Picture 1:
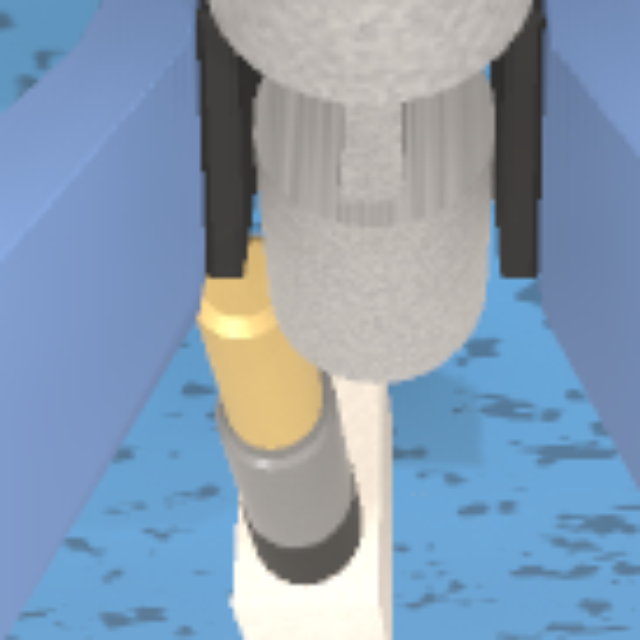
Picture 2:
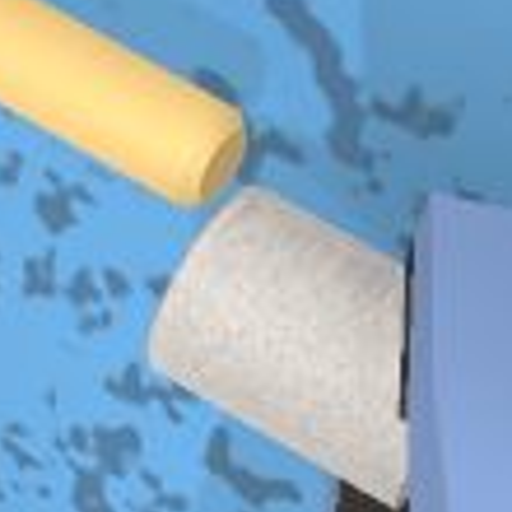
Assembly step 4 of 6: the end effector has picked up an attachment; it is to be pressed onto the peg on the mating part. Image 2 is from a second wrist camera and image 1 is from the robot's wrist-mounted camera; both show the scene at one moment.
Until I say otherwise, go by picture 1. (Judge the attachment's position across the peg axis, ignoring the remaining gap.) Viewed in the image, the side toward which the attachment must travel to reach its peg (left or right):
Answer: Left
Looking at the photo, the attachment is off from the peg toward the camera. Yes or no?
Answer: Yes
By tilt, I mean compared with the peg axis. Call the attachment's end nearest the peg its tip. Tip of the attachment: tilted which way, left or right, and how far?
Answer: 4° to the left
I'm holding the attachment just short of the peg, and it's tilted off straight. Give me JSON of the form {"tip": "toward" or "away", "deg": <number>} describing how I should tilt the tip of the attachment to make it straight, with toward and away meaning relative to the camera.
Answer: {"tip": "away", "deg": 2}
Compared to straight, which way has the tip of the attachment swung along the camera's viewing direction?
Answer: Toward the camera
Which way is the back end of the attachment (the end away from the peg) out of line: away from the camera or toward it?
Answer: Away from the camera
